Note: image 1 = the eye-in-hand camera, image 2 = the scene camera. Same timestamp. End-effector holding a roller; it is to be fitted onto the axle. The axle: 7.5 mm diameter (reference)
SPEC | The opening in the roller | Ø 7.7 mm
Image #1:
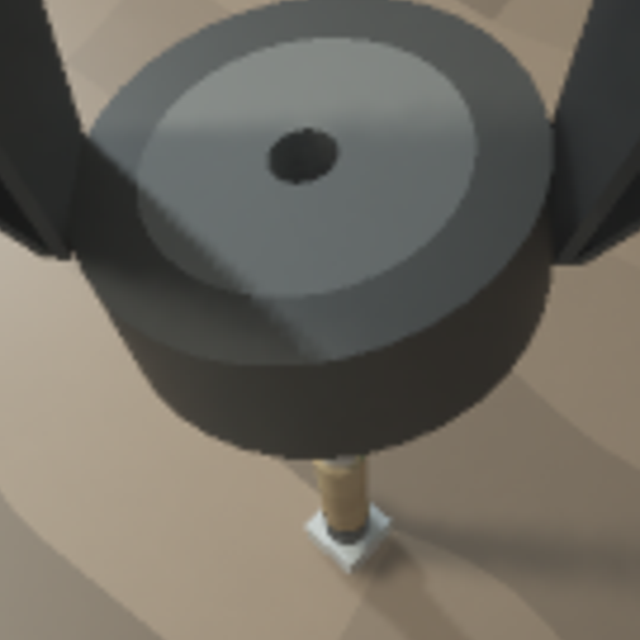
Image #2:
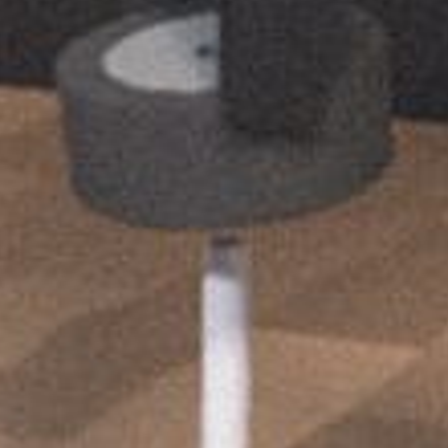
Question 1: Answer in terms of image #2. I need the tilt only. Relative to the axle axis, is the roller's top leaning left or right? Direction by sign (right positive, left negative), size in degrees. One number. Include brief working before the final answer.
Bottom at (232, 169)
10 mm back along its center line: (225, 110)
If it were straight, that would be at (232, 107)
The difference has a component of 6.9 px left
At about 6.39 px/mm, that's 6.9 / 6.39 = 1.1 mm
Its top leans asin(1.1 / 10) = 6° that way, so its bottom points right
Answer: -6
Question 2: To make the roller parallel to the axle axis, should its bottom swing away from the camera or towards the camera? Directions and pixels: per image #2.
towards
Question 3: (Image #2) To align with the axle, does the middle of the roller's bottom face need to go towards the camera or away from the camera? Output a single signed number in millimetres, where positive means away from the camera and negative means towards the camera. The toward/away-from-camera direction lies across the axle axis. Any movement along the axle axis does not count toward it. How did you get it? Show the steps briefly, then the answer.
Image #2: bottom at (232, 169), axle at (227, 241)
Image #1: bottom at (333, 268), axle at (321, 300)
Let g be the gap along the axis, d the offset away from image #2's camera, and s the offset to the right in image #2
s ≈ 0.6 mm
In image #2 it looks 11.3 mm out along the axis: 0.97 g + 0.23 d = 11.3
In image #1 it looks 1.9 mm across the axis (right is positive): 0.93 d - 0.37 s = 1.9
Solving: g = 11.1 mm, d = 2.3 mm
Answer: -2.3
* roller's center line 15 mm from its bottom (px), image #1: (311, 186)
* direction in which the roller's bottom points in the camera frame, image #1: [0.17, 0.58, 0.80]
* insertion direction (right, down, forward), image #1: [0.05, 0.46, 0.88]
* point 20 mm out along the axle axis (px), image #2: (228, 116)
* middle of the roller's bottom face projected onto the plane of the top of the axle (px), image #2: (231, 237)
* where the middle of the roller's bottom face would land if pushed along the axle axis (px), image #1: (336, 308)
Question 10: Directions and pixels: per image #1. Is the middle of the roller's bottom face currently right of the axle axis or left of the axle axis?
right
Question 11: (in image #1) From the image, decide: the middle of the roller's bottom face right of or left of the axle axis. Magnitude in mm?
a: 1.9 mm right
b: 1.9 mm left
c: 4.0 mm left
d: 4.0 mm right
a
